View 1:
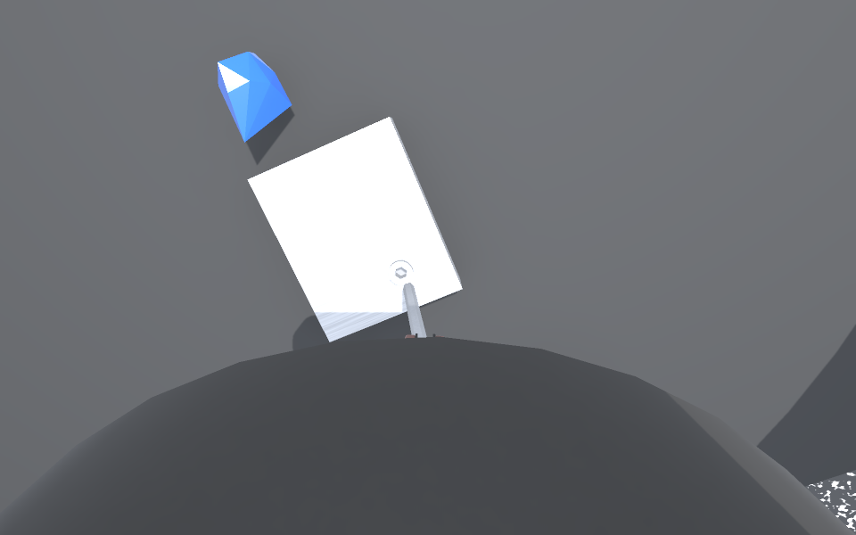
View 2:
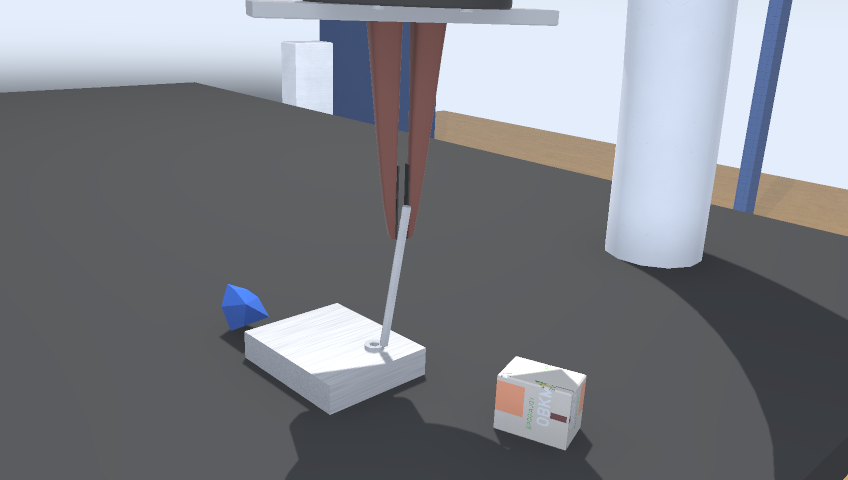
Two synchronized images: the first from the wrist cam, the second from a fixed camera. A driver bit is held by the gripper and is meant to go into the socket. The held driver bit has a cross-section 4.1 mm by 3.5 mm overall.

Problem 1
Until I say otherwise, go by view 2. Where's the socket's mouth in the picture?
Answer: (374,343)

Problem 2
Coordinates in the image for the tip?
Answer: (383,345)

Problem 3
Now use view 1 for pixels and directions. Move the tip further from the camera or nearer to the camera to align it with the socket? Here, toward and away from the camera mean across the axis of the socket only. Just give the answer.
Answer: Nearer

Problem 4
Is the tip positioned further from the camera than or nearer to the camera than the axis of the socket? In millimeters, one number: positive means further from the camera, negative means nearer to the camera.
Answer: 4.4

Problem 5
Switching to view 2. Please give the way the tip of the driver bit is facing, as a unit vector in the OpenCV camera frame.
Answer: [-0.17, 0.93, 0.33]

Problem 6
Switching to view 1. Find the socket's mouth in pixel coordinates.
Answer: (400,273)

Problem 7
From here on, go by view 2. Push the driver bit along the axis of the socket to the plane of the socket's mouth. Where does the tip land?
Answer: (383,347)

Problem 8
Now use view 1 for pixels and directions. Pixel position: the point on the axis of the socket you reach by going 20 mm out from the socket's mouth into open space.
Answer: (397,289)

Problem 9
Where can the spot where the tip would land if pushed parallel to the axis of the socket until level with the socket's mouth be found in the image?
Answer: (408,286)

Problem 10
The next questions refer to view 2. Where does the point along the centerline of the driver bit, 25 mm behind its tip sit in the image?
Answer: (392,294)

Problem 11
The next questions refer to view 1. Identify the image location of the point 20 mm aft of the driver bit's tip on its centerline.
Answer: (413,308)

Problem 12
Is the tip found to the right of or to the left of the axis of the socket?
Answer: Right

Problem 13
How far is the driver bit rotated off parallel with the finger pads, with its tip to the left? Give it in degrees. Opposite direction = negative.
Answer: 7

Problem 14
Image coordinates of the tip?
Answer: (408,287)

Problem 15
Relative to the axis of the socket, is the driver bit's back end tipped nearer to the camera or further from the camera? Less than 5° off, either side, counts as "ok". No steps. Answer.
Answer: ok

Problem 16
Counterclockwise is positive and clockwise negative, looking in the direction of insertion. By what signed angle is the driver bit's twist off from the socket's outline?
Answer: -8°

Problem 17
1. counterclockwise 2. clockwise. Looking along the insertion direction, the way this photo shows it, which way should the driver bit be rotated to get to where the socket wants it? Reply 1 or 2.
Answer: 1

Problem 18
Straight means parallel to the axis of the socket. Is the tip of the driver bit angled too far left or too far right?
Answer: Too far left

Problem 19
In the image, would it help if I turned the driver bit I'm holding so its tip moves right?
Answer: Yes

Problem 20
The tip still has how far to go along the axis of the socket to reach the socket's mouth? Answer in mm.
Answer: 1.3 mm
